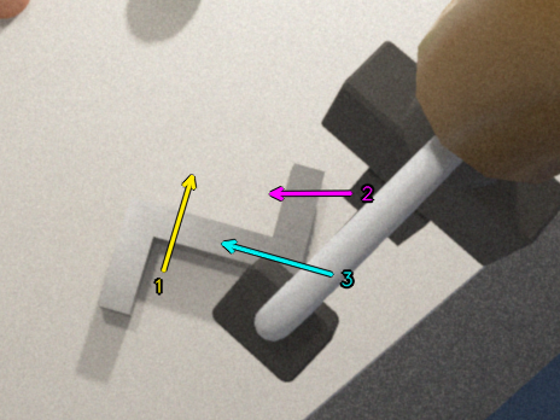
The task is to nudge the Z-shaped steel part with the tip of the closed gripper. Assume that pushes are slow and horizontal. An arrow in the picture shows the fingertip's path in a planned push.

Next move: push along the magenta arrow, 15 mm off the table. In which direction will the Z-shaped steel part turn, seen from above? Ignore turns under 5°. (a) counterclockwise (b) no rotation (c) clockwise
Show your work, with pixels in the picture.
The push goes from (350, 193) to (271, 193).
In the picture, it goes mostly left.
The center of mass is at (213, 240).
The push's line passes above the center of mass.
Pushing left, above the center of mass, turns it counterclockwise.
Answer: a
